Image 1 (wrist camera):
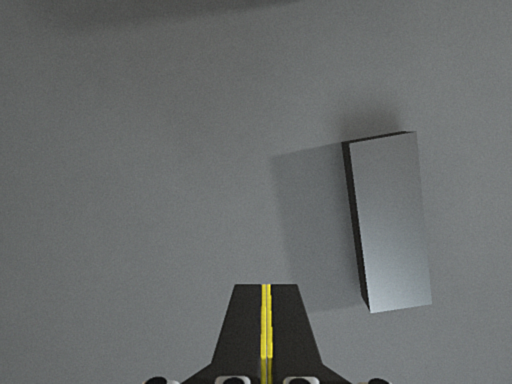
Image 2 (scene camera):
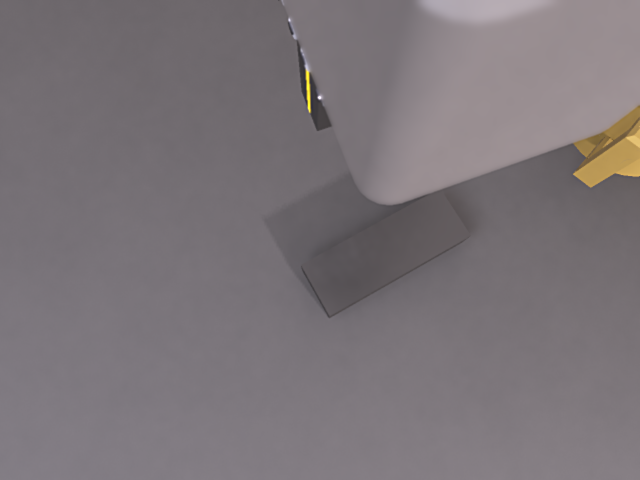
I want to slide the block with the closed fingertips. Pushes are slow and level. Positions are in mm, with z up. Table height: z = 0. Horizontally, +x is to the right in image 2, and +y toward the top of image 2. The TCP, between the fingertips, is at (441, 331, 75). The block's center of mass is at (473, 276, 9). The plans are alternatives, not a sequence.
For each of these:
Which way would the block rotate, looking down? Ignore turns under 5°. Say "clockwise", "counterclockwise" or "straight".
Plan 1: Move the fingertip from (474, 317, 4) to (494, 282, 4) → clockwise
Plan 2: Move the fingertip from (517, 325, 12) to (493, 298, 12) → straight
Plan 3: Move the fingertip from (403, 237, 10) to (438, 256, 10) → straight
